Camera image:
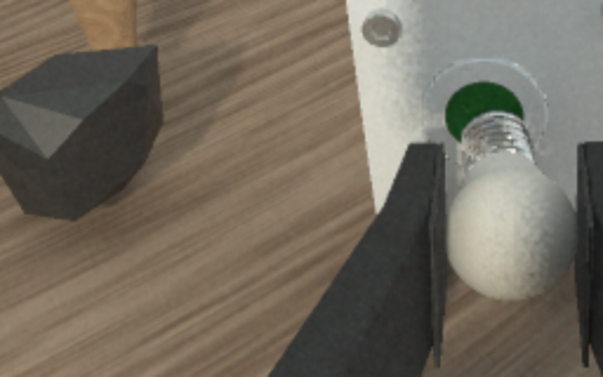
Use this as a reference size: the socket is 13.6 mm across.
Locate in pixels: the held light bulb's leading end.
(494, 138)

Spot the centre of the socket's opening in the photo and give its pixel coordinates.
(484, 116)

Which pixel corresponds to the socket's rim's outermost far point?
(483, 150)

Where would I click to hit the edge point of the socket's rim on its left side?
(444, 115)

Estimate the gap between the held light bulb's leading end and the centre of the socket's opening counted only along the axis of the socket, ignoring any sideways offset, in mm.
3.1 mm

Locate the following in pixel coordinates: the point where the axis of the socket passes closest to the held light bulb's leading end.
(483, 125)

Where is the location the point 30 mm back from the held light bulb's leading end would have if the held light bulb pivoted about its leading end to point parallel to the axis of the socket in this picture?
(493, 236)

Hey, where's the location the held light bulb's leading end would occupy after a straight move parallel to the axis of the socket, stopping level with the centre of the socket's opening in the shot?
(495, 129)

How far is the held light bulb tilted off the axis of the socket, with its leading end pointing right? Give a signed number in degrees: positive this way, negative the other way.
-6

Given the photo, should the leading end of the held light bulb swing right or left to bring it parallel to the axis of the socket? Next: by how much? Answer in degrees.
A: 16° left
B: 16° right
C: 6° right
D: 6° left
C

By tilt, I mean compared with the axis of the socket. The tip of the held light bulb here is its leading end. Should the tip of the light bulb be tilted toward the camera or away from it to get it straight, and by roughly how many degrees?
Away from the camera, 7°

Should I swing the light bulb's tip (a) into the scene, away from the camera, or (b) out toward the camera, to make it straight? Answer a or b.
a

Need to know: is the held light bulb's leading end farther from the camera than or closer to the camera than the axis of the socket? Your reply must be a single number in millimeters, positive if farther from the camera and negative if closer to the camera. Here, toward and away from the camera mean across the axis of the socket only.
2.5

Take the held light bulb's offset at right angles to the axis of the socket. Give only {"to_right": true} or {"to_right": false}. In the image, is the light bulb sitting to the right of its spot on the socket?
{"to_right": true}
